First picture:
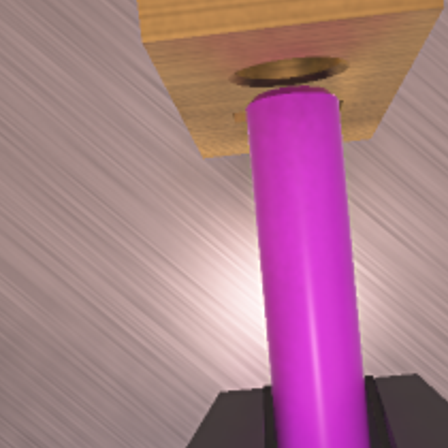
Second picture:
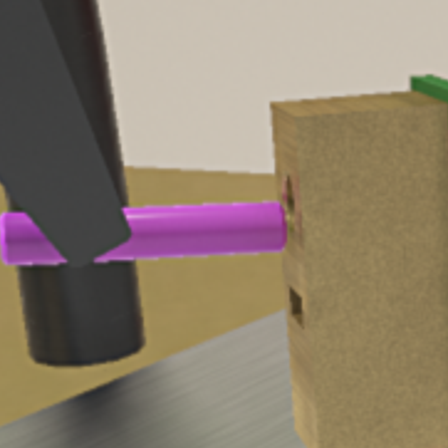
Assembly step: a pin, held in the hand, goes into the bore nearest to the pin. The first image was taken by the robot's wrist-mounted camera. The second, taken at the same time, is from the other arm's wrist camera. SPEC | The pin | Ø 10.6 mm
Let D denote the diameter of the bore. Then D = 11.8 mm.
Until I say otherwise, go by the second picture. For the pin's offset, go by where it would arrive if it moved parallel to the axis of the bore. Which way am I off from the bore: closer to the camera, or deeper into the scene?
Deeper into the scene.

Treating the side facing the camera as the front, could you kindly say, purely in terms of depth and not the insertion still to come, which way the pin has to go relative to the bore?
Toward the front

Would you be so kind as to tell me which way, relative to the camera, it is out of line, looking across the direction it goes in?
Away from the camera

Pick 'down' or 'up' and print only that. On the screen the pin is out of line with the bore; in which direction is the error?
down

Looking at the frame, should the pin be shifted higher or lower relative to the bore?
Higher

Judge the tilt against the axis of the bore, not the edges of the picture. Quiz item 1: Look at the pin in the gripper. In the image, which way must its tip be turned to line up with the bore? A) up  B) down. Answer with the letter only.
A

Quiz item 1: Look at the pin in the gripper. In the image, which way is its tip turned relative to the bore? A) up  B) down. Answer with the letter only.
B
